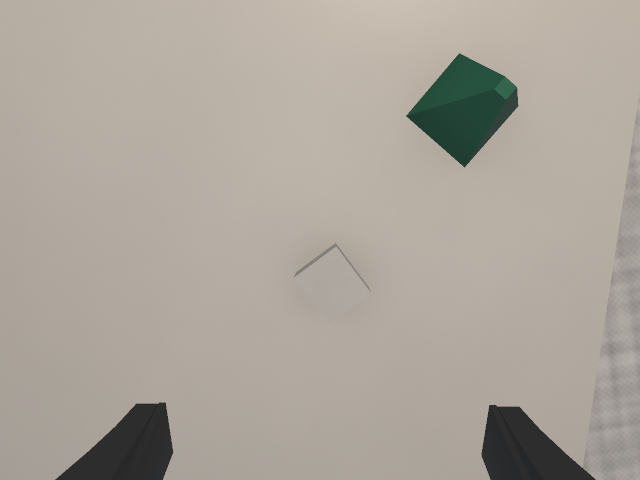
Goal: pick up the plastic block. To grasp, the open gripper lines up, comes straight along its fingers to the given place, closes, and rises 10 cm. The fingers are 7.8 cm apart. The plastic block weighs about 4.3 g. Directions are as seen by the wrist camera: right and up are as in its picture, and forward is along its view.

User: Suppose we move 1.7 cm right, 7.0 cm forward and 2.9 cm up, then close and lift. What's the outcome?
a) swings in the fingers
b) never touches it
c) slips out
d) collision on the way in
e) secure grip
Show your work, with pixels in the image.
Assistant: Open fingertips: [267, 285] and [465, 286]
Their height above the table: 0.6 cm
Way in: clear.
The fingers overlap it by 0.7 cm from their tips.
Width at the pads: 2.8 cm
Once gripped, the pads press on it head-on.
Weight: about 4.3 g
Center of mass: [332, 282]
The pads can hold that.
Answer: e
